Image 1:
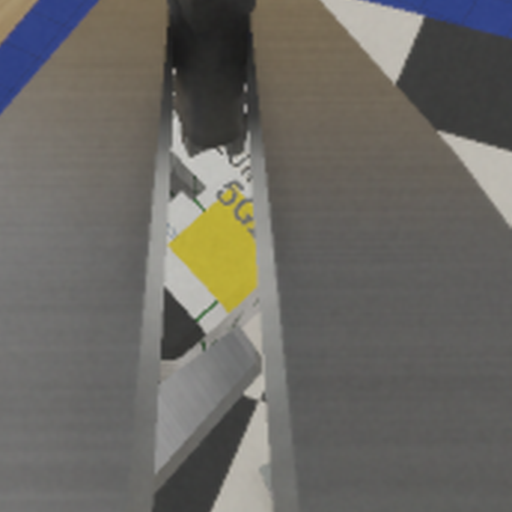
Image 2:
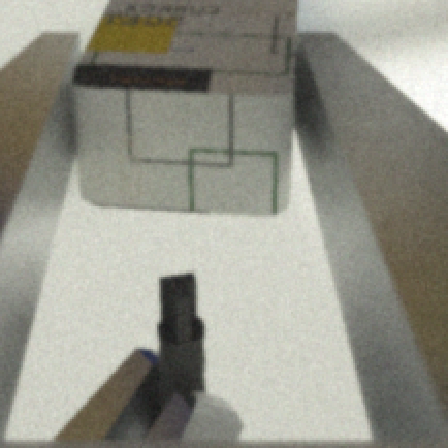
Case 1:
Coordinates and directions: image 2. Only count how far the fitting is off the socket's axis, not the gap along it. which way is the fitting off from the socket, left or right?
left
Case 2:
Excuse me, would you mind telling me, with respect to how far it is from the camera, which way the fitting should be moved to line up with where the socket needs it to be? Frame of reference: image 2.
Nearer the camera
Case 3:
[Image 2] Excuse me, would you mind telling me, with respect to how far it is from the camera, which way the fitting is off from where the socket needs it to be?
Too far from the camera
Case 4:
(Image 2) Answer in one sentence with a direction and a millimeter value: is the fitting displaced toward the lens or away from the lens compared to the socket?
It is displaced 3.0 mm away from the lens.
